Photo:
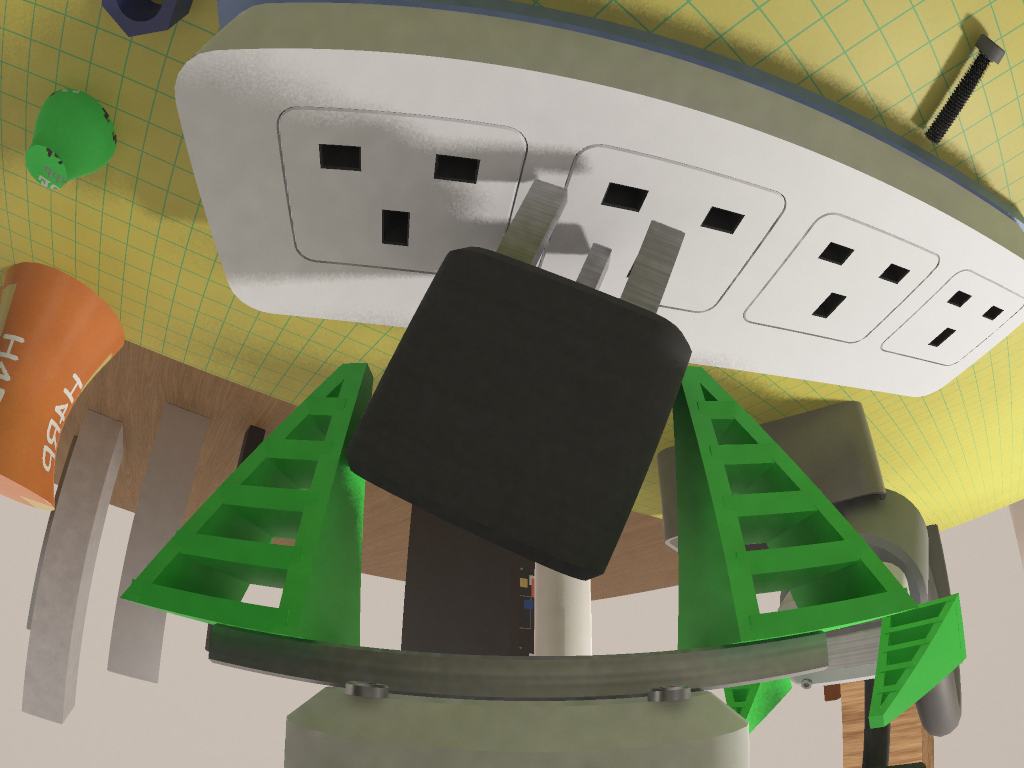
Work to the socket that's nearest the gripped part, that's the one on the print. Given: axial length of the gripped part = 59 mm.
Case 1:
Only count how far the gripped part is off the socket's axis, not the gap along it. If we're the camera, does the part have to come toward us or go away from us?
away from us
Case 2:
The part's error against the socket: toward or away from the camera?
Toward
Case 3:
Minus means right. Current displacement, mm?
10 mm
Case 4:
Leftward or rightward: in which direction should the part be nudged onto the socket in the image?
Rightward
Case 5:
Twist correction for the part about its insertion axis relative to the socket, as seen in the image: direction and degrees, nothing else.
clockwise 11.0°
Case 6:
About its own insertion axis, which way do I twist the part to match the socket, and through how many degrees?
Clockwise, through 11.0 degrees.
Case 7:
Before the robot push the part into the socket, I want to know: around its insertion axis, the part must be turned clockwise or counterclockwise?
Clockwise
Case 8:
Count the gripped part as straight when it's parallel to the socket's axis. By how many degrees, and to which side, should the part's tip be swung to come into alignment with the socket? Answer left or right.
27.7 degrees, left
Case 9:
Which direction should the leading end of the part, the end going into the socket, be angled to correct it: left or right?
left
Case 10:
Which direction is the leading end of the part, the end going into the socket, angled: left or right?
right
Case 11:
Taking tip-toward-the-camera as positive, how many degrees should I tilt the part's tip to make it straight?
-9.6 degrees
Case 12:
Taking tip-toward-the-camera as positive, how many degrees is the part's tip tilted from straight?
9.6 degrees
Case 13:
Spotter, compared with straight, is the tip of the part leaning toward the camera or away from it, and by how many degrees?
Toward the camera, 9.6°
